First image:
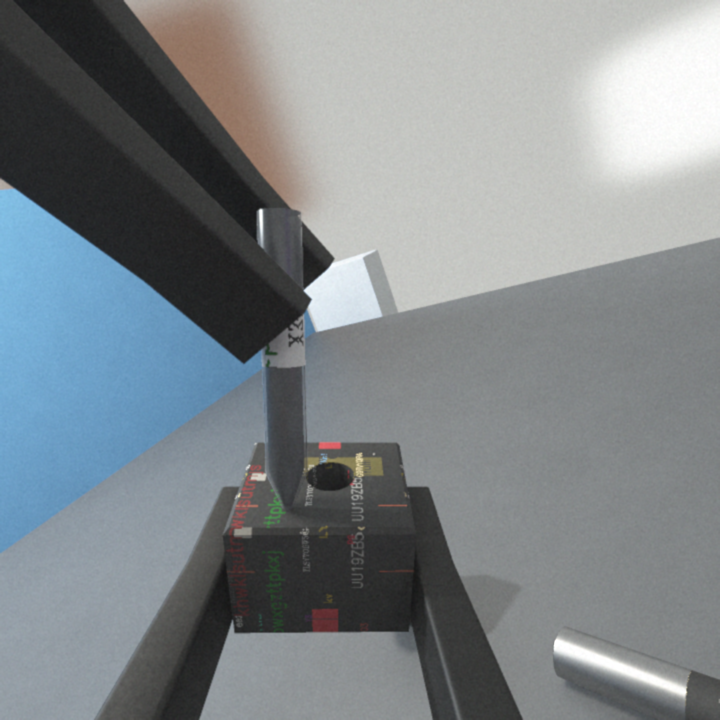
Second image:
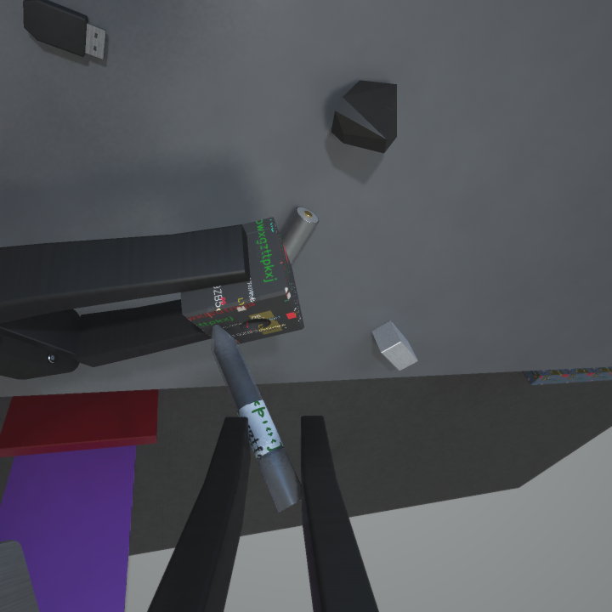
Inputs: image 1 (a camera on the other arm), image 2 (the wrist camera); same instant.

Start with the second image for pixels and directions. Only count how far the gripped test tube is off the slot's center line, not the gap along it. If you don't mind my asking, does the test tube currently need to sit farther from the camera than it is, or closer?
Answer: farther
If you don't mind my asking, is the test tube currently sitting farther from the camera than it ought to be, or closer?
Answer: closer
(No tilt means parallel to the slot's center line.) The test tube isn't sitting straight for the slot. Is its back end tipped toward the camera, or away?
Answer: Toward
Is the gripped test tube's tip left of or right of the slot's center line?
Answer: left
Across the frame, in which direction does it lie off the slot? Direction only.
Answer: left
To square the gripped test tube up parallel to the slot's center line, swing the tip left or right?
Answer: right
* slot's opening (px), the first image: [330, 475]
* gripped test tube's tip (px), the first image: [287, 507]
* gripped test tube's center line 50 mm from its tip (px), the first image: [282, 313]
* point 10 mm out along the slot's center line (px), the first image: [330, 446]
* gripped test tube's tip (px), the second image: [215, 326]
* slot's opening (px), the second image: [255, 324]
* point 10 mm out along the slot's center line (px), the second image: [258, 346]
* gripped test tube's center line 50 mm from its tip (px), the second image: [264, 438]
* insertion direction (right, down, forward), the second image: [-0.19, -0.91, 0.37]
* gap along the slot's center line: 0.6 mm
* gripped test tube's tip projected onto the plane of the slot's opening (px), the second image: [215, 324]
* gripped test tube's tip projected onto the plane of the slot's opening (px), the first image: [288, 509]
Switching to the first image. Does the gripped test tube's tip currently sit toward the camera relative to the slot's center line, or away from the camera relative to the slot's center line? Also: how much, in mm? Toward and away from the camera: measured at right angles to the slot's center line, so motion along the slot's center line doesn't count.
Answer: toward, 13.5 mm
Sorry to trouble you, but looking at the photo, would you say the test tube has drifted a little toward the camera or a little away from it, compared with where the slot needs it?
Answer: toward
